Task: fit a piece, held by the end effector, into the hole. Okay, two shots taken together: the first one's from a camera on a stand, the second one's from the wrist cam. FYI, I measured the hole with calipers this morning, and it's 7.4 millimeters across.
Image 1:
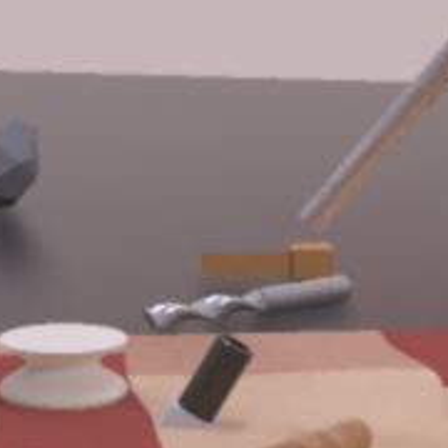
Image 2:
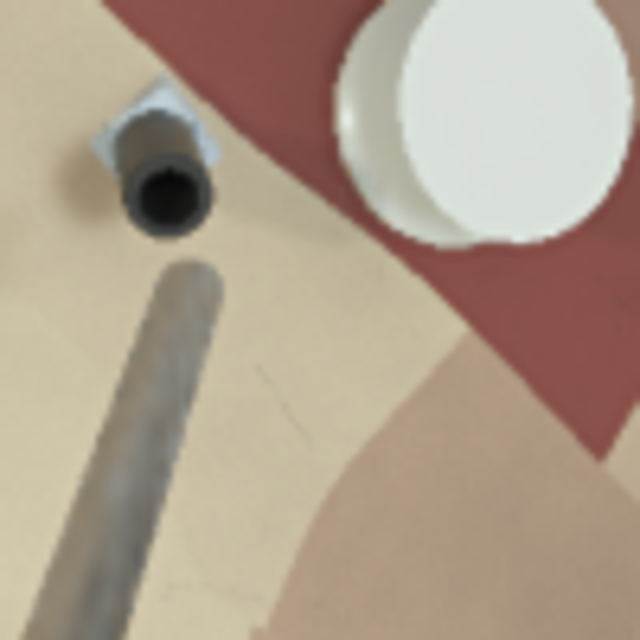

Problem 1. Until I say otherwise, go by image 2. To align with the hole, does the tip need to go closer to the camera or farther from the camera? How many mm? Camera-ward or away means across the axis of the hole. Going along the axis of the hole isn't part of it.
farther, 0.9 mm
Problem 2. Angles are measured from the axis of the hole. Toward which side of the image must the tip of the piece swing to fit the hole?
Left
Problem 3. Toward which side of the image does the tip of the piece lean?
Right
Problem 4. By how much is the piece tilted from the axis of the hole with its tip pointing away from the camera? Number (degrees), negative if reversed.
4
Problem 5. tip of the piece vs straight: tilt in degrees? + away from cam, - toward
+4°
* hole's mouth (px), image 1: (236, 343)
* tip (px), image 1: (310, 222)
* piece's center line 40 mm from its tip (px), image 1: (416, 98)
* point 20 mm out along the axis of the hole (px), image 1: (277, 276)
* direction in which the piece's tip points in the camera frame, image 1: [-0.56, 0.69, 0.45]
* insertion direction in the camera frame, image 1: [-0.46, 0.82, 0.34]
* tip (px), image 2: (190, 291)
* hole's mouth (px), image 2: (168, 197)
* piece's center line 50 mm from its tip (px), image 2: (127, 477)
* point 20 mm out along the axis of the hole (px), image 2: (183, 249)
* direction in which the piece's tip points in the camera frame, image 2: [0.27, -0.35, 0.90]
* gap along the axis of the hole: 36.1 mm
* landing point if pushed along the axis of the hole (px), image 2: (162, 192)
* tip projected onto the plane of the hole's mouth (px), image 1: (236, 344)
